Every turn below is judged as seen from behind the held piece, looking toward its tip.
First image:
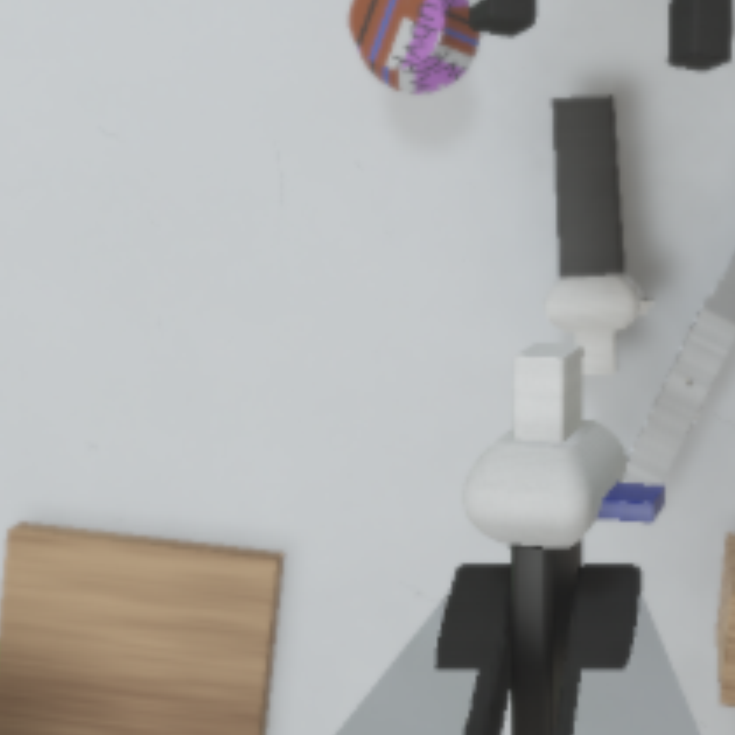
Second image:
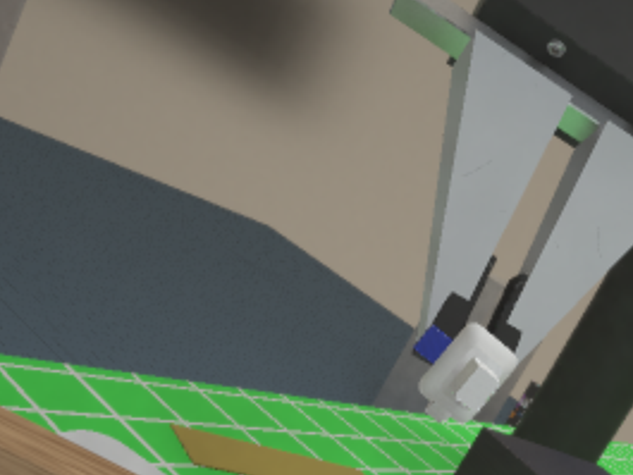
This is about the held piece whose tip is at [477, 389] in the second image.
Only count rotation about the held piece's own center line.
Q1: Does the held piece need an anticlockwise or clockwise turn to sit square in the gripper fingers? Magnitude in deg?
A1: 10° clockwise
